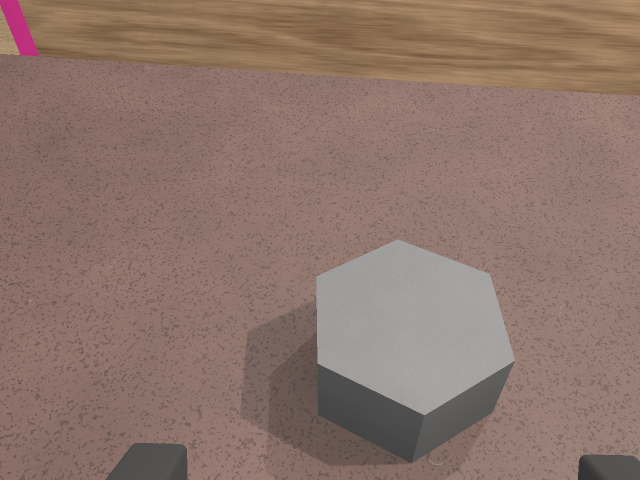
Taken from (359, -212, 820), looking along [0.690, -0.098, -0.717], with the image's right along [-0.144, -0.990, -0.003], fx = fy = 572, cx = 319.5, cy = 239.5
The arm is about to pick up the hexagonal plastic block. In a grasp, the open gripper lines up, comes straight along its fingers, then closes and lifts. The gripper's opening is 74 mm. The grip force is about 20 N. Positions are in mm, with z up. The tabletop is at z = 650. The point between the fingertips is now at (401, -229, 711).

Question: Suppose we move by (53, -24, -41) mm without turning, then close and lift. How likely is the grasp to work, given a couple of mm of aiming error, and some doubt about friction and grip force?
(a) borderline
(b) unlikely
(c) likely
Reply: c

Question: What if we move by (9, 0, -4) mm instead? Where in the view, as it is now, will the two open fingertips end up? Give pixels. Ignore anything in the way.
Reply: (191, 431) and (551, 440)

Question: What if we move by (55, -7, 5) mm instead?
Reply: (217, 240) and (510, 245)
